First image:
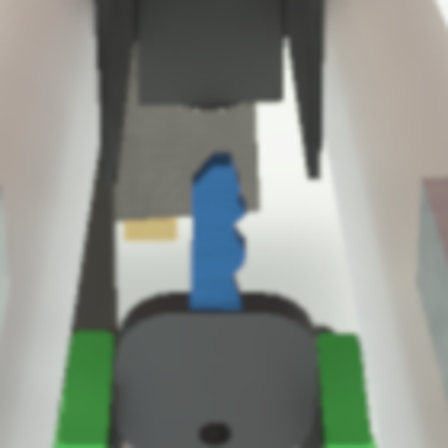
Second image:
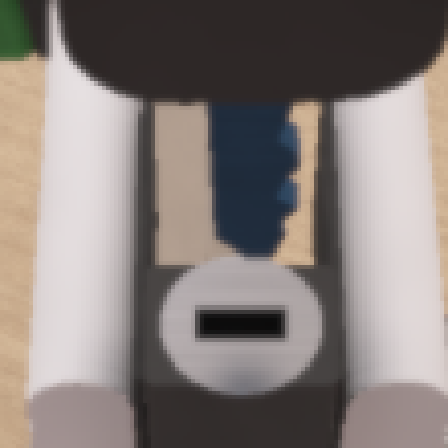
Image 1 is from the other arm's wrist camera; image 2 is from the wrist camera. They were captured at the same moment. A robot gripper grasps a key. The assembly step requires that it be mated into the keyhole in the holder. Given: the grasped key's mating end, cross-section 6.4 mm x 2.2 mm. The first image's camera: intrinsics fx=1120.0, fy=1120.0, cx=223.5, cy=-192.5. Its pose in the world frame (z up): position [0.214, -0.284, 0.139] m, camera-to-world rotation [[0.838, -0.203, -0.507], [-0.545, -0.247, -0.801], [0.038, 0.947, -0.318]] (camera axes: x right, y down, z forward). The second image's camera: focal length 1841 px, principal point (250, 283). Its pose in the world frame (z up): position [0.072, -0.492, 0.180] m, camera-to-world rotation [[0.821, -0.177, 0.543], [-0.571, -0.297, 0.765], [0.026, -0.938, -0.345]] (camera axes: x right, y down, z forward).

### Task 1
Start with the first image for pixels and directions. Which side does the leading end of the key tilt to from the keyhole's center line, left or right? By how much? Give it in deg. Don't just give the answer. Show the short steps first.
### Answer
Leading end at (222, 158)
30 mm back along its center line: (216, 370)
If it were straight, that would be at (224, 376)
The difference has a component of 8.4 px left
At about 8.61 px/mm, that's 8.4 / 8.61 = 1.0 mm
Its rear end leans asin(1.0 / 30) = 2° that way, so its leading end points right
Answer: Right, 2 degrees
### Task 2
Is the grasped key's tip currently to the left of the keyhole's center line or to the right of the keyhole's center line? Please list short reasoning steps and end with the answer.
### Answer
Leading end at (222, 158), keyhole at (210, 75)
Gap along the axis ≈ 9.9 mm
Pushed straight in, it lands at (221, 79)
Its miss has a component of 11.1 px right
Scale that way ≈ 9.59 px/mm
Offset = 11.1 / 9.59 = 1.2 mm
Answer: Right
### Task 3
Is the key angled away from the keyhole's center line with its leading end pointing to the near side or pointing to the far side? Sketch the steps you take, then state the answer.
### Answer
Leading end at (222, 158)
30 mm back along its center line: (216, 370)
If it were straight, that would be at (224, 376)
The difference has a component of 6.3 px to the far side
At about 6.96 px/mm, that's 6.3 / 6.96 = 0.9 mm
Its rear end leans asin(0.9 / 30) = 2° that way, so its leading end points to the near side
Answer: Near side
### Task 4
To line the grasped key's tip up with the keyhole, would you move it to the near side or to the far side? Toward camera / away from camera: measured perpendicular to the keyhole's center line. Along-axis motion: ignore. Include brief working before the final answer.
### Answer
The first image: leading end at (222, 158), keyhole at (210, 75)
The second image: leading end at (259, 245), keyhole at (241, 323)
Let g be the gap along the axis, d the offset away from the first image's camera, and s the offset to the right in the first image
s ≈ 1.2 mm
In the first image it looks 8.7 mm out along the axis: 0.84 g - 0.54 d = 8.7
In the second image it looks 5.7 mm out along the axis: 0.51 g - 0.86 d + 0.03 s = 5.7
Solving: g = 9.9 mm, d = -0.7 mm
Answer: Far side
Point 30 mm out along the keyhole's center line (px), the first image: (213, 303)
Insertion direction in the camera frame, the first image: [-0.01, -0.94, -0.33]
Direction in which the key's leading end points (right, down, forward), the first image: [0.02, -0.93, -0.36]
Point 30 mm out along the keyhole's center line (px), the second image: (248, 80)
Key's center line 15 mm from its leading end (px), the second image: (257, 126)
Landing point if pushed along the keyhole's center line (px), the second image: (256, 314)
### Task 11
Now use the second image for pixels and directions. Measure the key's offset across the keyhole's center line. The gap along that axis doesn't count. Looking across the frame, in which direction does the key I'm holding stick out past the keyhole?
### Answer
To the right.
